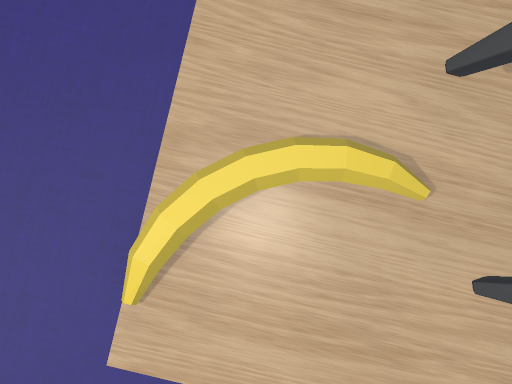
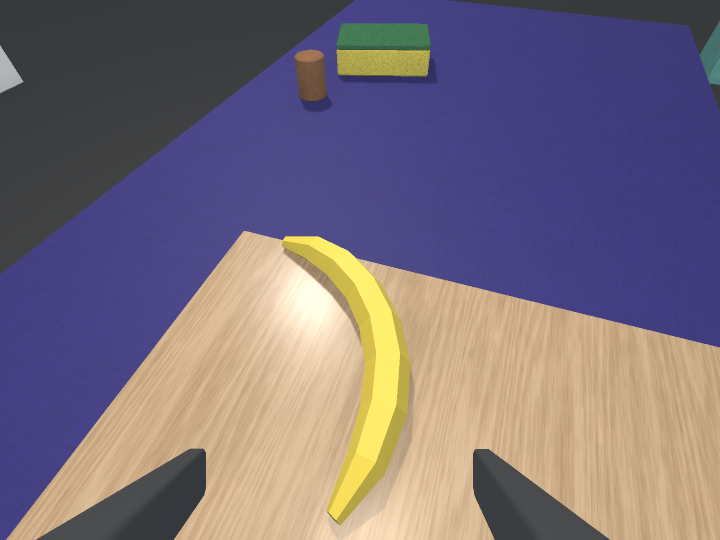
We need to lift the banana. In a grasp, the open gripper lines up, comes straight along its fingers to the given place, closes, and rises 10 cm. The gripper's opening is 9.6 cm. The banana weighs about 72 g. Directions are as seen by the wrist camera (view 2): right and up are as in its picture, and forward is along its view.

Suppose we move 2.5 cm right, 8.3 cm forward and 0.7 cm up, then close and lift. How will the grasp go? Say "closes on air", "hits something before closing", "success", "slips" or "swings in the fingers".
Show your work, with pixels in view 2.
Open fingertips: [306, 385] and [475, 385]
Their height above the table: 1.0 cm
Way in: clear.
The fingers overlap it by 2.3 cm from their tips.
Width at the pads: 2.6 cm
Once gripped, the pads press on it about 5° from head-on.
Weight: about 72 g
Center of mass: [361, 328]
The pads can hold that.
Answer: success
